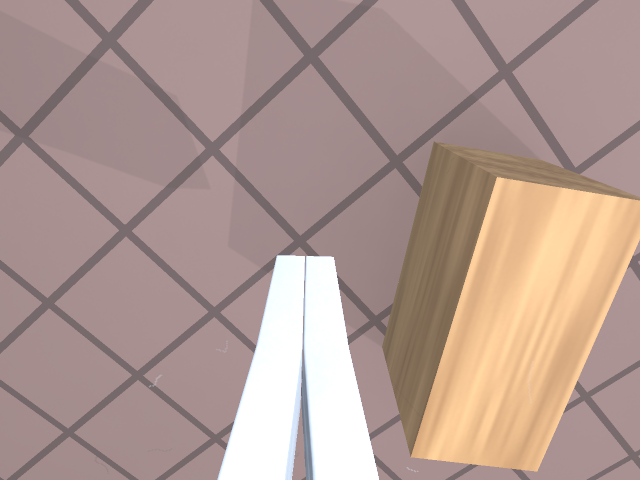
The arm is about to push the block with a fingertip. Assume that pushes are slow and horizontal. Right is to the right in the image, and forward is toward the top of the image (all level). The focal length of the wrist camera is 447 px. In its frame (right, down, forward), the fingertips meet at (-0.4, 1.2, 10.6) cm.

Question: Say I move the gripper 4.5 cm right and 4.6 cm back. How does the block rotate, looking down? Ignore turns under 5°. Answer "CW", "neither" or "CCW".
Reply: CCW

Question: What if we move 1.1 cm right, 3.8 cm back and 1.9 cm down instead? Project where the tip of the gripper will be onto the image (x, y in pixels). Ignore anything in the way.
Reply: (343, 373)

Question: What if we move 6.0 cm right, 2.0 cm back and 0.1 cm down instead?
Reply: (537, 353)
